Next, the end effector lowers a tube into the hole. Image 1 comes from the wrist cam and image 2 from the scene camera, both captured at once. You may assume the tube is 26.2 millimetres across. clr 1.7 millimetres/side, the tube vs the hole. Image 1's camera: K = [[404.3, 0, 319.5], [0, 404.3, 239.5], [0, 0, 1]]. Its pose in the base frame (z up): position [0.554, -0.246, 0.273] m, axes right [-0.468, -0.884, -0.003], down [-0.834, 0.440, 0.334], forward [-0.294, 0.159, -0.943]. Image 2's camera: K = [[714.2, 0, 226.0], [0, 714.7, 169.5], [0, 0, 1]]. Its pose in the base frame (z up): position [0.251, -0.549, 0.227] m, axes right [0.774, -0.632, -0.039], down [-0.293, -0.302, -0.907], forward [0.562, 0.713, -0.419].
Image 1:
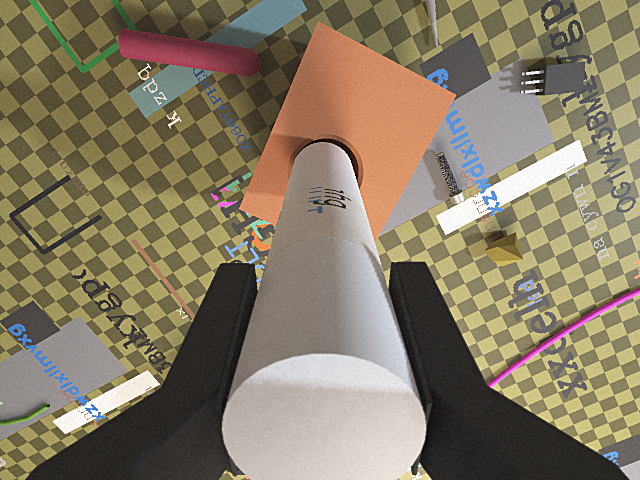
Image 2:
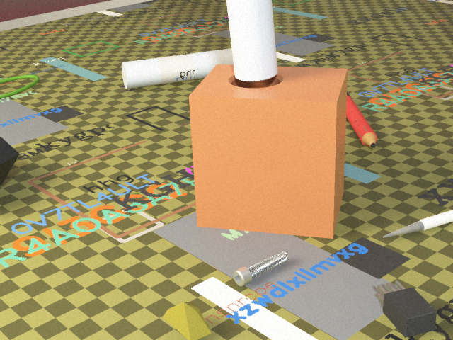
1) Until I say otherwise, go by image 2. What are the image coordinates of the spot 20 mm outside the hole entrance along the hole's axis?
(254, 47)
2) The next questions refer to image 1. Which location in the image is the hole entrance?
(325, 173)
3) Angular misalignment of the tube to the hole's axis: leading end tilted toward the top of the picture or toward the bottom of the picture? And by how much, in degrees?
Up, 4°
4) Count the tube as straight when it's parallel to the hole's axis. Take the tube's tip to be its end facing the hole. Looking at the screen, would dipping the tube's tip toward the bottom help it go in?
Yes
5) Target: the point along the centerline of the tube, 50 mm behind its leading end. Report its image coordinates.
(322, 210)
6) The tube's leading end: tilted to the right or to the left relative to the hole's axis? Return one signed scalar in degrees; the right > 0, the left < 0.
0
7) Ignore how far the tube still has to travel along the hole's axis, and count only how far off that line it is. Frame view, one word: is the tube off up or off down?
up
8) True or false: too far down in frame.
False
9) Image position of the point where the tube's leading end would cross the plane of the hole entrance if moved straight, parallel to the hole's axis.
(322, 171)
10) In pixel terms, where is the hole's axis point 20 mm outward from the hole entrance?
(326, 182)
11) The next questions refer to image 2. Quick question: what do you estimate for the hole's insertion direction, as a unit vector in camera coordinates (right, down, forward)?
[0.04, 0.91, 0.42]
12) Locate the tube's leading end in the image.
(256, 75)
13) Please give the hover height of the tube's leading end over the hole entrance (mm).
2.1 mm
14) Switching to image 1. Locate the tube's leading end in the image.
(322, 172)
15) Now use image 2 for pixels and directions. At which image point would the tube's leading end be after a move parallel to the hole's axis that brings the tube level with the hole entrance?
(256, 78)
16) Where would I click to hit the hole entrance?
(255, 79)
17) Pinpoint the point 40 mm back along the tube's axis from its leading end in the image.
(250, 10)
